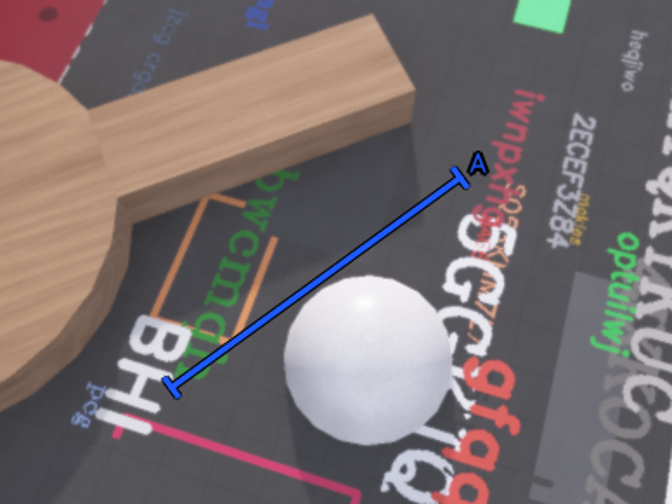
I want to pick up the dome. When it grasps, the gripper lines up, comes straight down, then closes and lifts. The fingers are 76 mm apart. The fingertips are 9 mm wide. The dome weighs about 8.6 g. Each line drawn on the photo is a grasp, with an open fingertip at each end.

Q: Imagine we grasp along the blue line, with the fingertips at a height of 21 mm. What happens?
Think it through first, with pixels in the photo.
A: Open fingertips: (171, 387) and (460, 177)
Way in: clear.
Between the pads: nothing. They close 5 mm short of it.
Answer: The fingers miss it, and close on air.
